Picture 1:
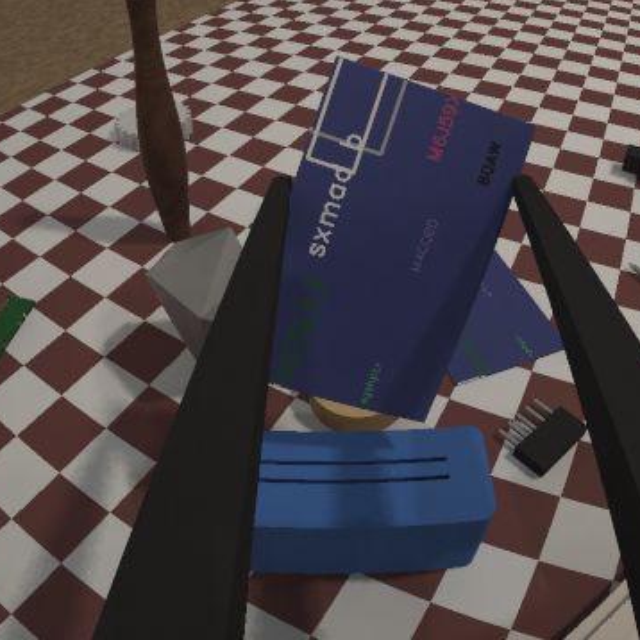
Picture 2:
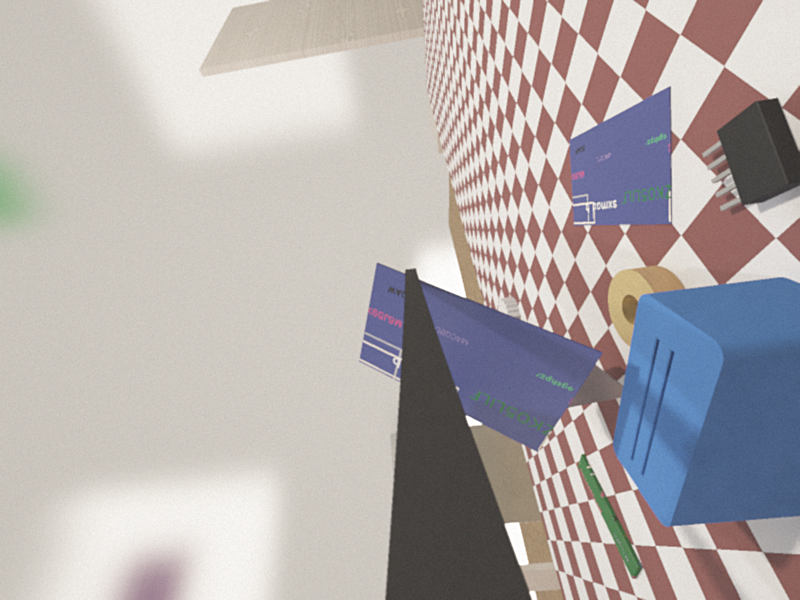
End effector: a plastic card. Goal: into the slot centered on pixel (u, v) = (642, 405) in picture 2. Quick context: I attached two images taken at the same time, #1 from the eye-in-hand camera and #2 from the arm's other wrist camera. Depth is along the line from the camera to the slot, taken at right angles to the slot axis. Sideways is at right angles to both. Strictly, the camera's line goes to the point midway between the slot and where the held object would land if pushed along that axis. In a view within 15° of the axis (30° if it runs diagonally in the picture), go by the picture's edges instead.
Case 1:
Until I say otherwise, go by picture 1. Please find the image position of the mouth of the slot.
(350, 462)
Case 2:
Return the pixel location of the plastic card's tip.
(329, 400)
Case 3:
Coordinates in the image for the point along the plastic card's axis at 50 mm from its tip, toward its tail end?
(393, 228)
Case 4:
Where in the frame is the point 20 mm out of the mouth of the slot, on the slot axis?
(350, 426)
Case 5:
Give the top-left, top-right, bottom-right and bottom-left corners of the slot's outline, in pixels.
(258, 459), (442, 456), (442, 460), (258, 463)
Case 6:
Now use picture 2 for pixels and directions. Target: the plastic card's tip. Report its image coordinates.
(567, 407)
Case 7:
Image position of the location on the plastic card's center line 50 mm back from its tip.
(442, 350)
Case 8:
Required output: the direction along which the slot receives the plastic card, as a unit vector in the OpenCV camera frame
[0.99, -0.13, -0.07]
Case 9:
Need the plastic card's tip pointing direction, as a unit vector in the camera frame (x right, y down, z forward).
[0.88, 0.37, -0.31]
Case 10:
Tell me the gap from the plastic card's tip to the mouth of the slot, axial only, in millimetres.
21.3 mm
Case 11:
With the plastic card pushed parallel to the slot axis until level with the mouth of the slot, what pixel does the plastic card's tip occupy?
(626, 401)
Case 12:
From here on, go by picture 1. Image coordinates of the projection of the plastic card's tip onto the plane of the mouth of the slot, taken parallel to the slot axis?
(331, 440)
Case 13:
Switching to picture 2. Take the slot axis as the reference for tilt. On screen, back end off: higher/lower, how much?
Higher, 32.7°
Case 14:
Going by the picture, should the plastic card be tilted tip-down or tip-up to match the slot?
tip-up
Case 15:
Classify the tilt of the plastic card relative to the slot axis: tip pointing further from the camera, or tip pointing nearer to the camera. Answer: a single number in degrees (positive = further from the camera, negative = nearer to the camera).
-3.6
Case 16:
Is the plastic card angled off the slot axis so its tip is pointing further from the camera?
no
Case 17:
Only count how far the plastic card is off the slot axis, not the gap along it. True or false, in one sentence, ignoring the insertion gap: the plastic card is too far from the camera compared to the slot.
True, it is too far from the camera.
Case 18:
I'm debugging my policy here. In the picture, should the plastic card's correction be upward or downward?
Downward
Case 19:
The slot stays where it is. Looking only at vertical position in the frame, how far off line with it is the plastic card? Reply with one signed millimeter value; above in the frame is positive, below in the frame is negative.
+2.0 mm
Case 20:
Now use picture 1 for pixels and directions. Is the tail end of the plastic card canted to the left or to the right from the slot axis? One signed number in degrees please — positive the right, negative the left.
19.4
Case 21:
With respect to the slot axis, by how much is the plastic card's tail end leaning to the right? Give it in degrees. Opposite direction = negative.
19.4
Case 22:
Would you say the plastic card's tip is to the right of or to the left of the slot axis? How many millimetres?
left, 5.3 mm
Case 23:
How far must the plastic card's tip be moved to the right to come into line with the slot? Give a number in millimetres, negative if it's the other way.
5.3
